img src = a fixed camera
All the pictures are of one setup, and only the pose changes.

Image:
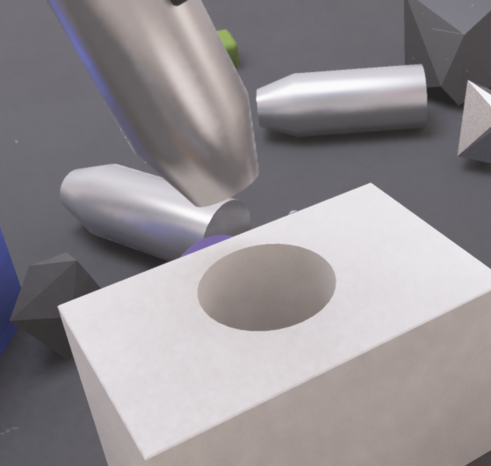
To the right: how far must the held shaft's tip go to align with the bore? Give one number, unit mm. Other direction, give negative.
+6.8

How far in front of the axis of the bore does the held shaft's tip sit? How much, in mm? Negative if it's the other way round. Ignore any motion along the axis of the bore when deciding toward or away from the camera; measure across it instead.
-10.9

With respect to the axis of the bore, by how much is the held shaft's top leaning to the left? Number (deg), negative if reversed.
+20
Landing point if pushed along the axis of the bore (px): (237, 262)

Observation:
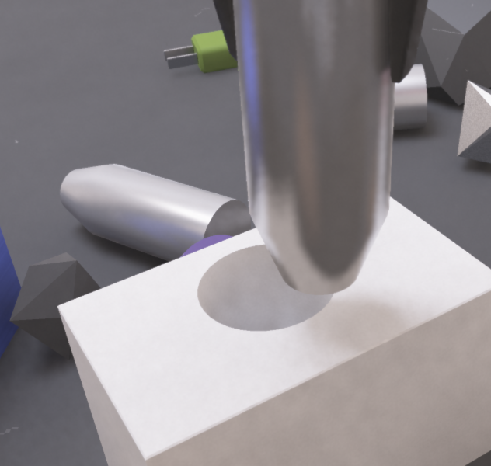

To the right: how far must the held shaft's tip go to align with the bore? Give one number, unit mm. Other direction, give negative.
-13.3

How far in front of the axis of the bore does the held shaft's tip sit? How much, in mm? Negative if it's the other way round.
+13.7

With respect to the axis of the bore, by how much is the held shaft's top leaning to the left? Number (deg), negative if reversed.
-3
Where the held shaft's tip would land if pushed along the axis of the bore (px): (323, 313)

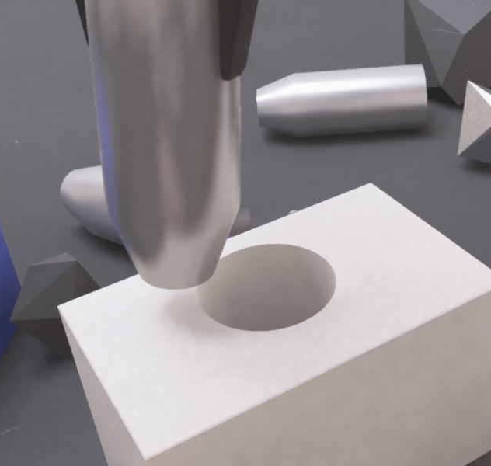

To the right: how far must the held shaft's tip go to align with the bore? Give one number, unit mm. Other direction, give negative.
+21.3

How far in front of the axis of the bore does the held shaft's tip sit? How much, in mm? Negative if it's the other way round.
+2.8

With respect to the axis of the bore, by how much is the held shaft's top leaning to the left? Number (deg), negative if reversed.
-7
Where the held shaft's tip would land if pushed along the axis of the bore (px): (184, 305)
